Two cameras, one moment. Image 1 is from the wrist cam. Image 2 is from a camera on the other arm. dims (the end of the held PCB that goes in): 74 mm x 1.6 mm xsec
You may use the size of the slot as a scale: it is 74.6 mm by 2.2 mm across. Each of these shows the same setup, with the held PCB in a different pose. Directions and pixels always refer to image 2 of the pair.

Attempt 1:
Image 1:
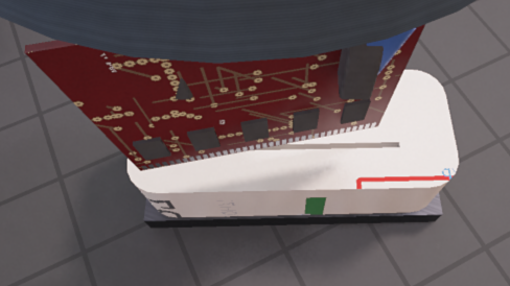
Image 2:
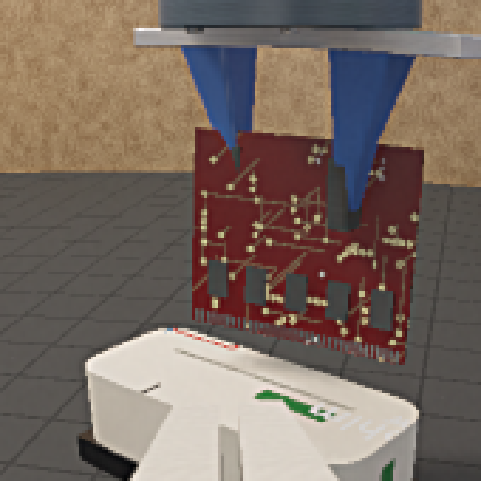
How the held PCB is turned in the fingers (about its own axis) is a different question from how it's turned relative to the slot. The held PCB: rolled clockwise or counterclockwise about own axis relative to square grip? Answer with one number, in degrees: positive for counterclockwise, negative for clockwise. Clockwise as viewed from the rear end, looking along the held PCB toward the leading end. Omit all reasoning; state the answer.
12
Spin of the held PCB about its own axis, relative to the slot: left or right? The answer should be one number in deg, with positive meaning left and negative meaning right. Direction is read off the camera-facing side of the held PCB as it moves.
-10
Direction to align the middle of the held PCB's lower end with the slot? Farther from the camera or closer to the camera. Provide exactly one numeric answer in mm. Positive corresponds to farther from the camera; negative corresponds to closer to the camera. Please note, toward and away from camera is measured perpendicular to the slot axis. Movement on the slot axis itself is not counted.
1.0
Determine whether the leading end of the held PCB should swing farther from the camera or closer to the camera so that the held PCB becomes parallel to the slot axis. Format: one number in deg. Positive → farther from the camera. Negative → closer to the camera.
3
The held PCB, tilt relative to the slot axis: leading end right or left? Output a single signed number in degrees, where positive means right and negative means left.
-3
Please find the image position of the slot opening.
[258, 377]
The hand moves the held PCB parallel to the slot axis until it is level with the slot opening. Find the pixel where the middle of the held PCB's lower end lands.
[292, 378]
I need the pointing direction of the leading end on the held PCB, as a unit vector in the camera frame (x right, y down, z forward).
[-0.04, 0.89, 0.45]
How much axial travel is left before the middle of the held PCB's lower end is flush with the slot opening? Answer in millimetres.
13.4 mm

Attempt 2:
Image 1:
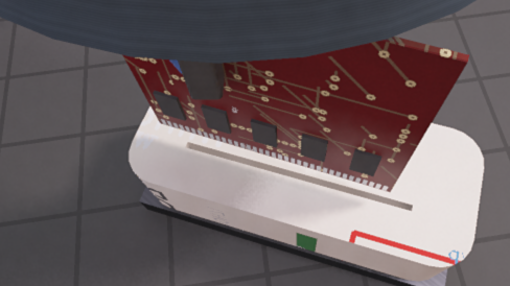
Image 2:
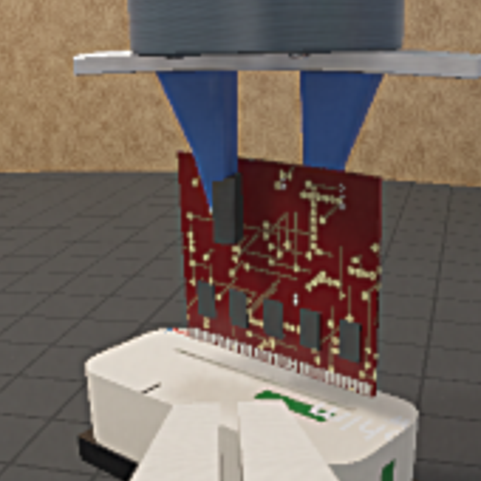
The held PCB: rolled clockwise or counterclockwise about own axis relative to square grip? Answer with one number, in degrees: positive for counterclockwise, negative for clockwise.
-18
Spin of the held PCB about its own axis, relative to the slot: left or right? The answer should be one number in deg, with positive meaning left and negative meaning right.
1
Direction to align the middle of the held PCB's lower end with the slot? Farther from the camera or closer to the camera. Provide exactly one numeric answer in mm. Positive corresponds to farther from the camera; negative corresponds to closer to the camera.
6.2
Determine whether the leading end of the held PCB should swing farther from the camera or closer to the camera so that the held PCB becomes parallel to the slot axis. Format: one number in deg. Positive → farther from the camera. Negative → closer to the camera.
0
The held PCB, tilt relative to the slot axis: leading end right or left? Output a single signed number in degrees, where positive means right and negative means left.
1
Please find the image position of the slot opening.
[258, 377]
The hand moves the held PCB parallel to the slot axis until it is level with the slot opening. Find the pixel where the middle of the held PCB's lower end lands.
[274, 385]
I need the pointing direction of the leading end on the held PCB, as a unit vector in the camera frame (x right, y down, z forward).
[0.02, 0.86, 0.51]
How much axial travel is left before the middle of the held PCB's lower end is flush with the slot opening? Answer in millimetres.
7.5 mm

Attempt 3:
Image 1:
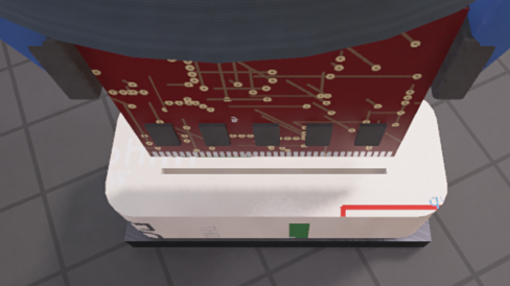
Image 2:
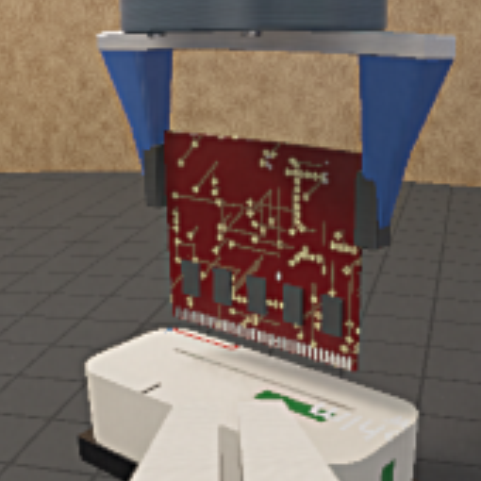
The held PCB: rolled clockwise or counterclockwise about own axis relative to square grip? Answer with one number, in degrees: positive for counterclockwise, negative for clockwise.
0
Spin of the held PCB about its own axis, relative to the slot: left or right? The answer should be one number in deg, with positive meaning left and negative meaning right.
0
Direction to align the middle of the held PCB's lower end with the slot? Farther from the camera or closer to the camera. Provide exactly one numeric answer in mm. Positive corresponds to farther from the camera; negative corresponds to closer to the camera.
0.0
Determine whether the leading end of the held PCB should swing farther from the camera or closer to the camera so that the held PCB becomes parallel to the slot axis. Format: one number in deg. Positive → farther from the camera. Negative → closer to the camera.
0
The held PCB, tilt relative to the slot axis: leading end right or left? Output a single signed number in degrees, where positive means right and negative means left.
0
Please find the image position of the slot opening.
[258, 377]
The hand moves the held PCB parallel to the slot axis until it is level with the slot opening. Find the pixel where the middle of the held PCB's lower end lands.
[258, 377]
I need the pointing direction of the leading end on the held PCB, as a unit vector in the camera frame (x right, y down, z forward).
[0.00, 0.86, 0.50]
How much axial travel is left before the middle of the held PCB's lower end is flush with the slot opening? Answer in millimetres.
12.7 mm

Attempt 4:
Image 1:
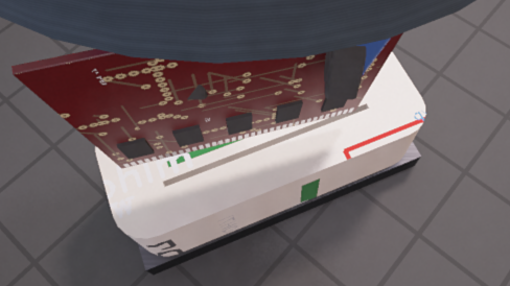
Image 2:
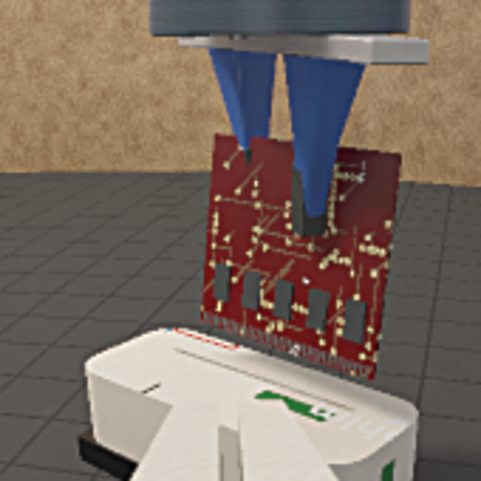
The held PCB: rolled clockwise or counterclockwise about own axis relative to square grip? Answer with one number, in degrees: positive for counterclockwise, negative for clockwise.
16
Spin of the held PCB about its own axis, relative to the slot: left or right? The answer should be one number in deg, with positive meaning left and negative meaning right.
7
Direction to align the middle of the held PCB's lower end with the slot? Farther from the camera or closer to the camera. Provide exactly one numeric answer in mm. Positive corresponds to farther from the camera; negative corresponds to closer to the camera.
5.3
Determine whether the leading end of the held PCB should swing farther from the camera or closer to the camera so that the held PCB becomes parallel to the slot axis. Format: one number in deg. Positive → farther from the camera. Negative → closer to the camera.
8
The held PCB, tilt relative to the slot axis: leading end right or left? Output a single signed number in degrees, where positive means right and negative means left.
-5
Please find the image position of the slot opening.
[258, 377]
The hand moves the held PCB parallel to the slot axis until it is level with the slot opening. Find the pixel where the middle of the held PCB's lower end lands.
[279, 384]
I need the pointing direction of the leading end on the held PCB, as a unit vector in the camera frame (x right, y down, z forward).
[-0.09, 0.92, 0.38]
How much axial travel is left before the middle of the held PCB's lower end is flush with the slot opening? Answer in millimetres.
12.4 mm
